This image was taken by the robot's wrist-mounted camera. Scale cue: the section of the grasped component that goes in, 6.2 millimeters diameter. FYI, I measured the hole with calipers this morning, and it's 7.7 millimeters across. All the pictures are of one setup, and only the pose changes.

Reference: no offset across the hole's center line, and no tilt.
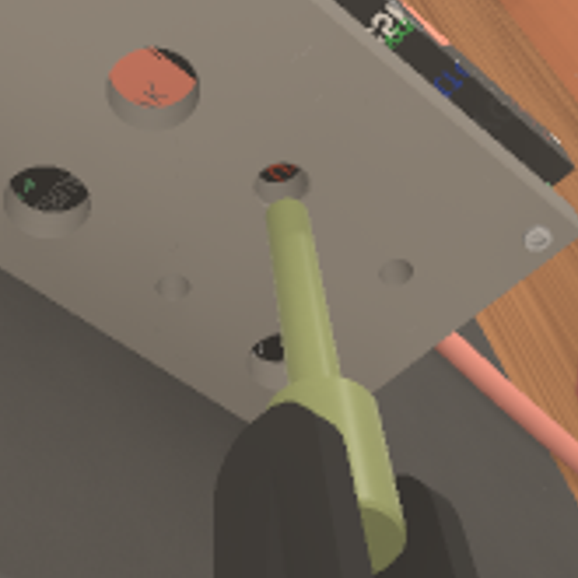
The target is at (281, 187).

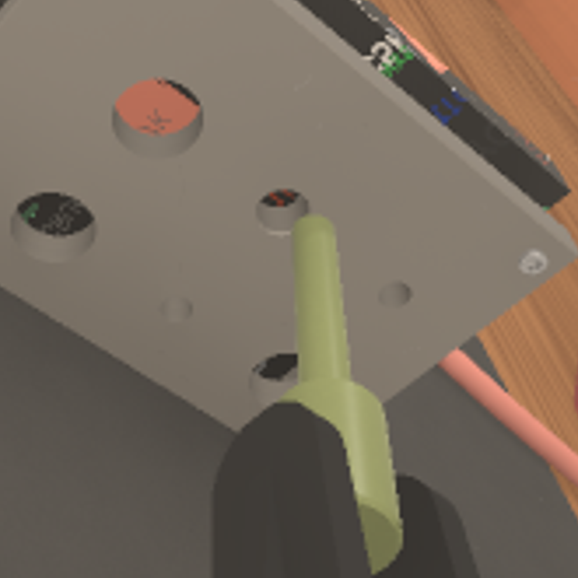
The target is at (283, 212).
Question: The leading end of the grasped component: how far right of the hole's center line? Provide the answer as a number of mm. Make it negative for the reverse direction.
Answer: 3.8

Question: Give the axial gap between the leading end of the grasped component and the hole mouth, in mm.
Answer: 8.6 mm

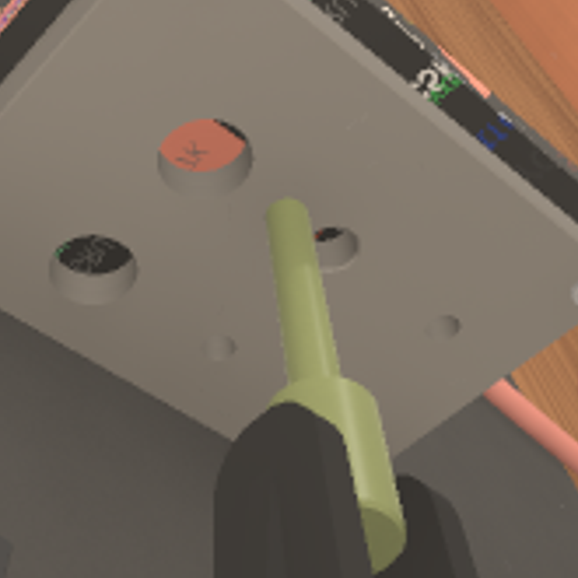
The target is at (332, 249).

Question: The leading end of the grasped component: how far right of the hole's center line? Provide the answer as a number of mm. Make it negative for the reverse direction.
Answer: -5.1

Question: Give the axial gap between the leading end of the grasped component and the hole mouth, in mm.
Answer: 0.3 mm

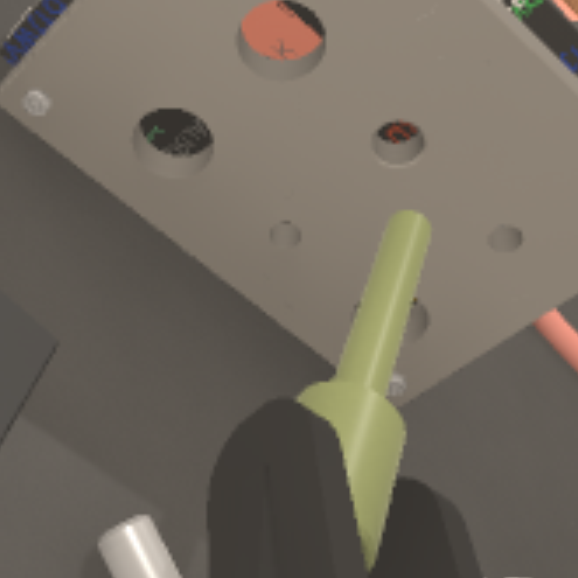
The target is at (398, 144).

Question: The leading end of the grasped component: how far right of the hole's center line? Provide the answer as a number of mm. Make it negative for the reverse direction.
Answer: 0.6

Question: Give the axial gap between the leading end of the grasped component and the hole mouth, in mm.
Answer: 19.0 mm

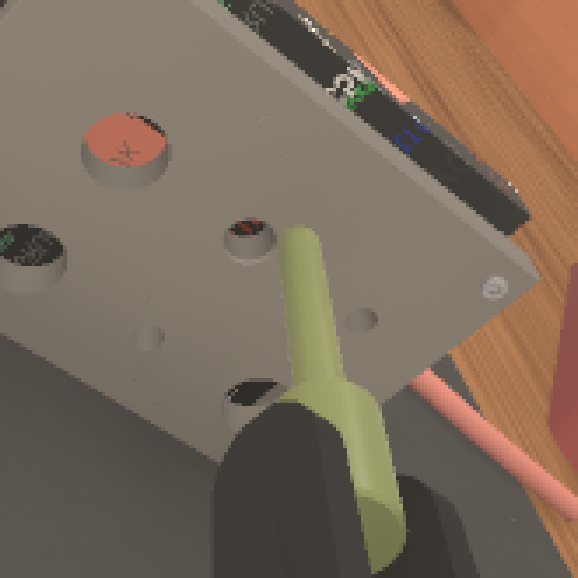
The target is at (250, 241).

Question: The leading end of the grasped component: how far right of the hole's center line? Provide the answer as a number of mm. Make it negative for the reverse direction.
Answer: 7.0

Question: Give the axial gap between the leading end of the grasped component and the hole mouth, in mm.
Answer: 9.3 mm

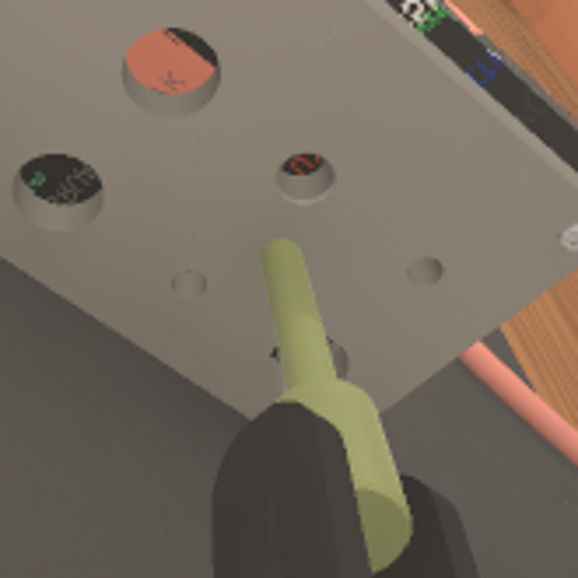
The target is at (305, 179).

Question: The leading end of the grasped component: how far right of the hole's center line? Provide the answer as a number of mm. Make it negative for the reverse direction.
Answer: -5.1

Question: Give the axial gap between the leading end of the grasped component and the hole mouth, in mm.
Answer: 2.0 mm

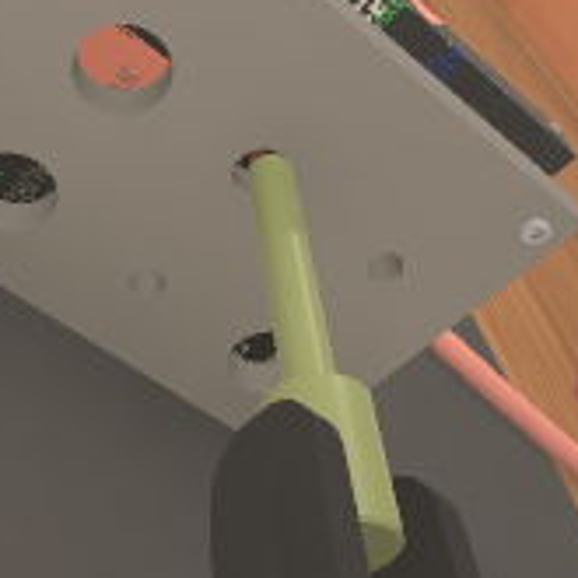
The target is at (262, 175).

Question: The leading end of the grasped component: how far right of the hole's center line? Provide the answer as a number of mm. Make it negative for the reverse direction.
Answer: 1.1

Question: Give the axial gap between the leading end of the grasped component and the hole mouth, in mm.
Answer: 0.7 mm

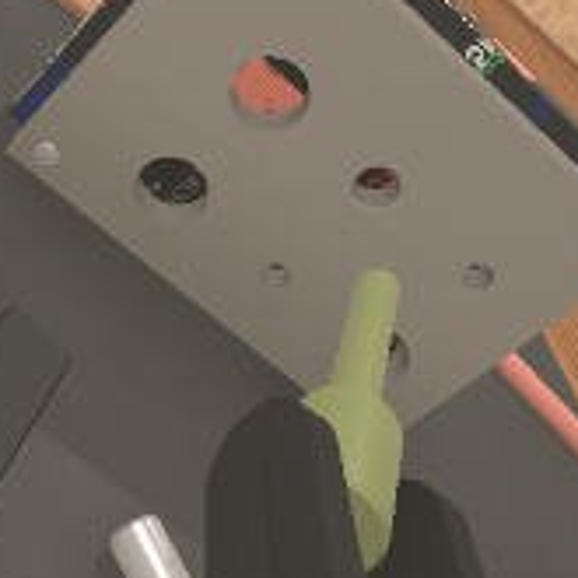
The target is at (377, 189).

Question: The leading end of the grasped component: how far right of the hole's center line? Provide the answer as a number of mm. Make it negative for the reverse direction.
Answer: -1.5

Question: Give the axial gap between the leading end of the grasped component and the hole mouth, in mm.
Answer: 28.9 mm
